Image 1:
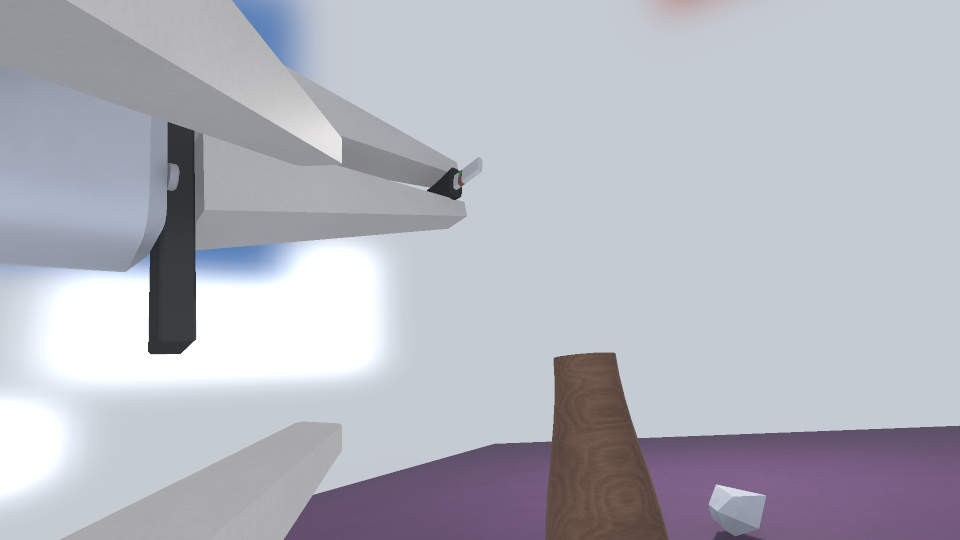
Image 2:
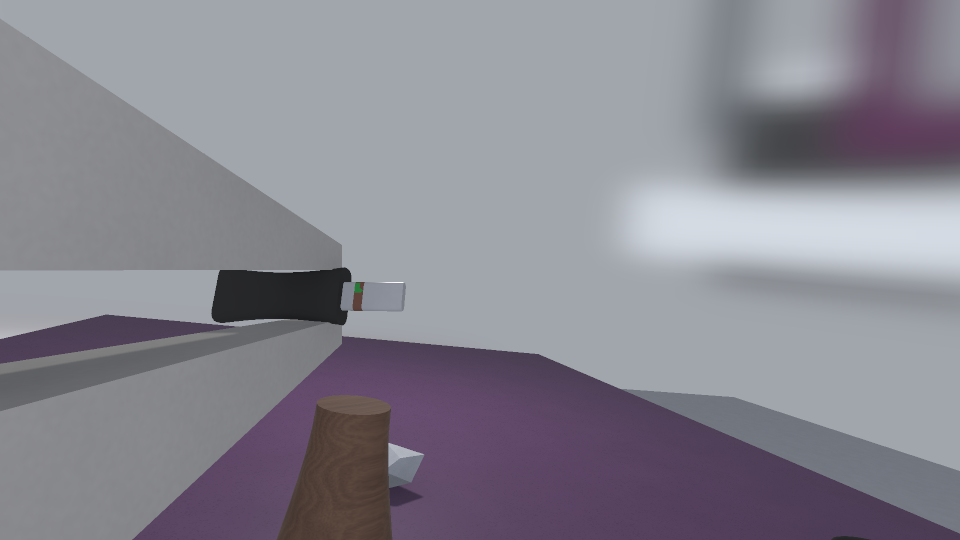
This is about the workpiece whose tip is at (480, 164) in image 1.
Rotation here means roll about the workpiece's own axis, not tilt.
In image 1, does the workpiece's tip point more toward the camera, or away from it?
toward
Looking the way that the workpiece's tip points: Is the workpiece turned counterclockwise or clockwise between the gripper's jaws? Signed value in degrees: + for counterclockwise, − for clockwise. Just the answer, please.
16
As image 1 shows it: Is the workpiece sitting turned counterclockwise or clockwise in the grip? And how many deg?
clockwise, 16°
